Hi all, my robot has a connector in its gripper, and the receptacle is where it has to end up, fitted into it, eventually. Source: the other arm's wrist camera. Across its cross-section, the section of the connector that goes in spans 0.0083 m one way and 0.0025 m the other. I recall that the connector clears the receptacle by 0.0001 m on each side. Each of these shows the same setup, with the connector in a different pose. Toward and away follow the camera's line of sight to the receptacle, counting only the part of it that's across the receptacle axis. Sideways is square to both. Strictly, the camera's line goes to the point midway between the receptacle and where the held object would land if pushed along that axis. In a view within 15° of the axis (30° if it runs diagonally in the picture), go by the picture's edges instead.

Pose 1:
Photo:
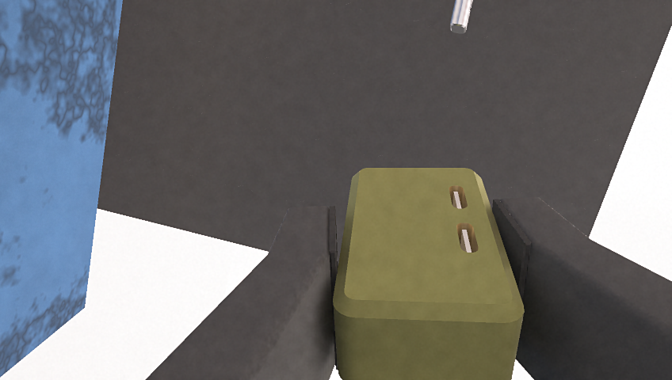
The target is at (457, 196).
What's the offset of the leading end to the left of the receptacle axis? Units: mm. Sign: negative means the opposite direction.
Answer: 2
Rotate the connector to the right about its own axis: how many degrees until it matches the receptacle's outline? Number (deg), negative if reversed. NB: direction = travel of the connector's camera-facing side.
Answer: 9.7
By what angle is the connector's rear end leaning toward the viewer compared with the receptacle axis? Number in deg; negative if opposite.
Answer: -19.9

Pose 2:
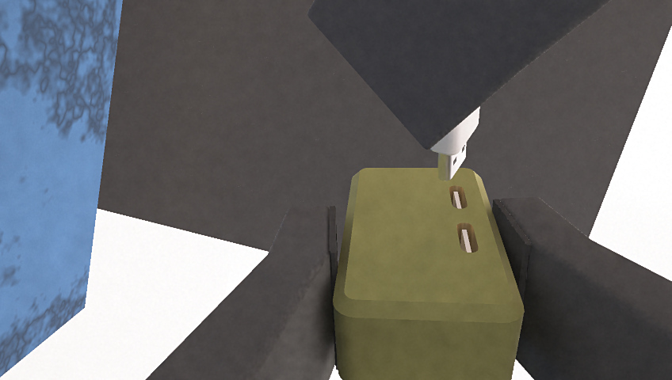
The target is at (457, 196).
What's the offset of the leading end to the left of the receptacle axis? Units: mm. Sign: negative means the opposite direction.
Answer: 1
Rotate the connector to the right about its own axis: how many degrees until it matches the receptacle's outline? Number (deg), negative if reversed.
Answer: 28.5
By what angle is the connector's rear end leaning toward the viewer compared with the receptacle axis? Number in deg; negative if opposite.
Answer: 14.2
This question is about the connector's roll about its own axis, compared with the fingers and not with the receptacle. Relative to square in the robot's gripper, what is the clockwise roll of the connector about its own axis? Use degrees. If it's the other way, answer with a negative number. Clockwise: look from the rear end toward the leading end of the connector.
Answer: -0.5

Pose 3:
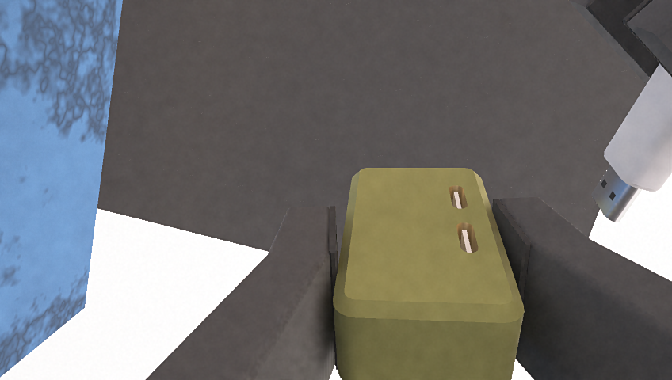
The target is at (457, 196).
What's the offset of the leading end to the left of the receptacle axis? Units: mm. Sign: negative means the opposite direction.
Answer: -24
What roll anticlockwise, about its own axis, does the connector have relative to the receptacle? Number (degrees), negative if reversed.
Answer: 0.0

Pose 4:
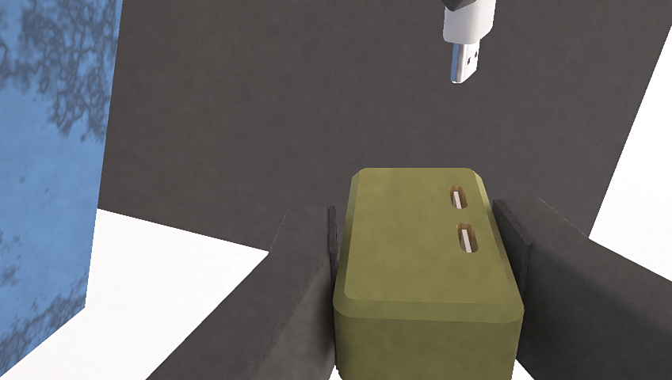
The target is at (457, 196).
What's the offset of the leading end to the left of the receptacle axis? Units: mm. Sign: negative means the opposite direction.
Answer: 1
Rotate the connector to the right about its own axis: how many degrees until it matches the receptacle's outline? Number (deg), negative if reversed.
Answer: 25.8
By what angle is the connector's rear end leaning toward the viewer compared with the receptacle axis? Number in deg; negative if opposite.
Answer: 4.0

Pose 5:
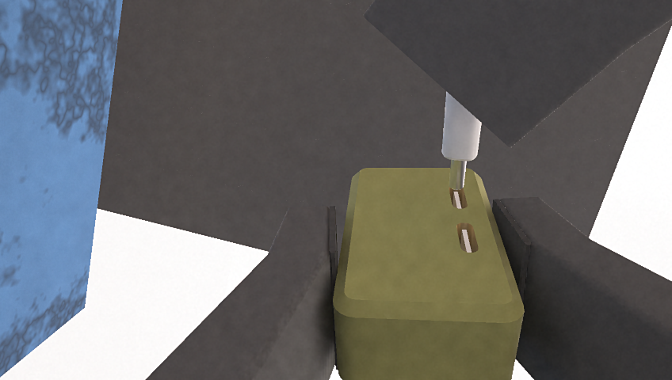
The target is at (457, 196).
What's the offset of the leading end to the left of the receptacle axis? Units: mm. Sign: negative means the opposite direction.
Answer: 0
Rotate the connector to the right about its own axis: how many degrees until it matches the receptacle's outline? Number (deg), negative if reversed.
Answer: 10.5
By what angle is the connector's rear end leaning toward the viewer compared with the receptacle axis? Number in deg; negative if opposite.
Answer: 9.5
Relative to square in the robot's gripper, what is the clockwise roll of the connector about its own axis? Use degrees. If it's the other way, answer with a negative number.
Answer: 7.0

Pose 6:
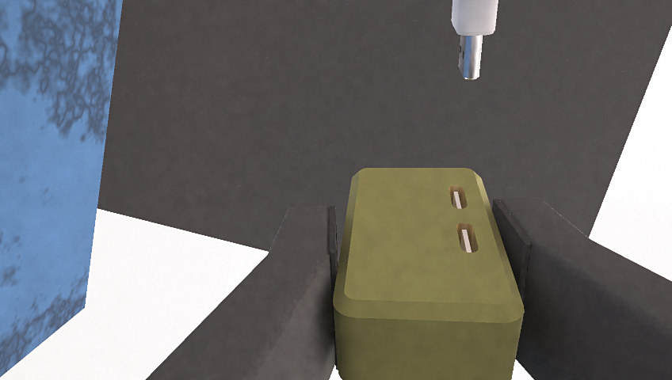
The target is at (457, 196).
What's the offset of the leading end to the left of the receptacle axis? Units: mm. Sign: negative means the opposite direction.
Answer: 0
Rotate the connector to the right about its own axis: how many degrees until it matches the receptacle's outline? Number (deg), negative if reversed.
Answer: 0.0
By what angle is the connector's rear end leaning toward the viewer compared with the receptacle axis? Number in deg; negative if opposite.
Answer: 0.0

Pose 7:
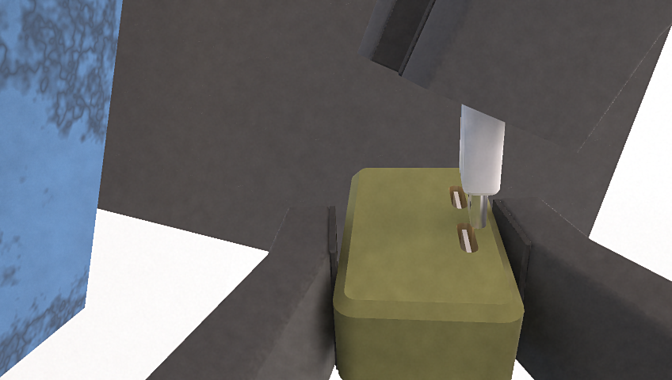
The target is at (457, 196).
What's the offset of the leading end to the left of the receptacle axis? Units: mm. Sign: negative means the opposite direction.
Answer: -3
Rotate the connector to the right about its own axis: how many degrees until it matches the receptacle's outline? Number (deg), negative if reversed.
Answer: 2.8
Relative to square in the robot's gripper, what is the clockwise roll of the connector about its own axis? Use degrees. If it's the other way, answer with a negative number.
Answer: 21.5

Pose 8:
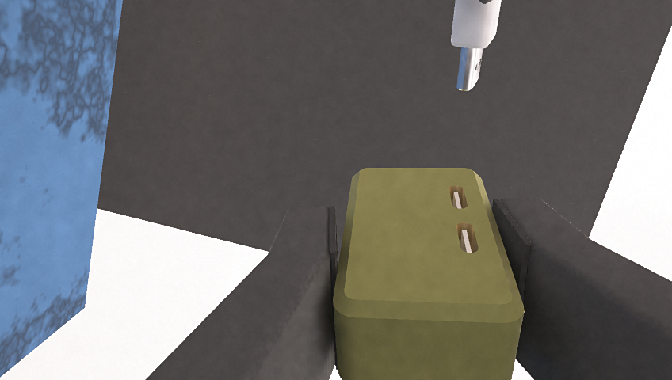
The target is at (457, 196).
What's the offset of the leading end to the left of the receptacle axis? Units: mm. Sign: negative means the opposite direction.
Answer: 0
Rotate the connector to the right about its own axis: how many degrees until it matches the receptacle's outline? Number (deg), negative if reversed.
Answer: 18.3
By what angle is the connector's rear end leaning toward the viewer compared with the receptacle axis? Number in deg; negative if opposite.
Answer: 0.1
